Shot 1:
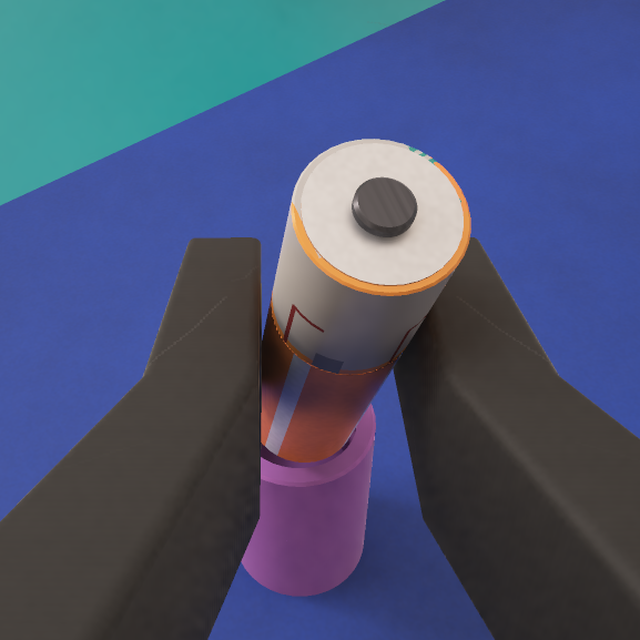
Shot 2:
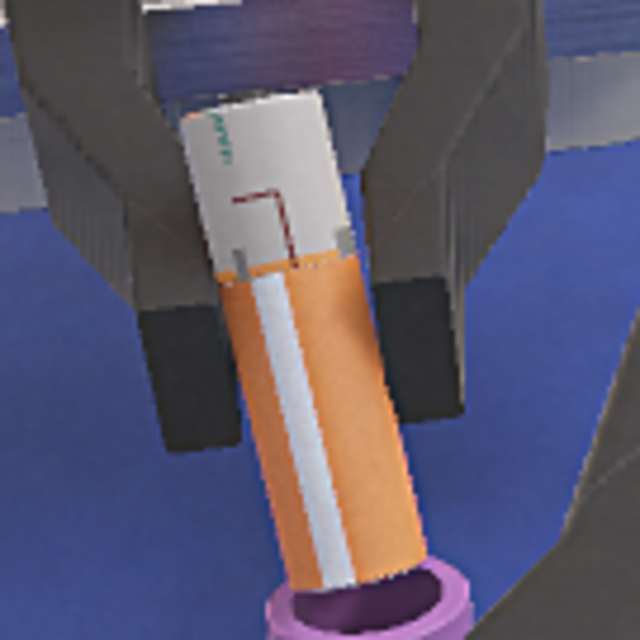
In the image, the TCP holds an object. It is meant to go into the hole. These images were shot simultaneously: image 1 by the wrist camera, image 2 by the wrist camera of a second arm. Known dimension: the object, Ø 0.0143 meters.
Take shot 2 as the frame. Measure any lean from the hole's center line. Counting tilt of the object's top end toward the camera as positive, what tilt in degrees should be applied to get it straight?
20°
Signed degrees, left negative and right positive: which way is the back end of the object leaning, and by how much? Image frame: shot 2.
-6°
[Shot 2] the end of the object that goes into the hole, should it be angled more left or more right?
left
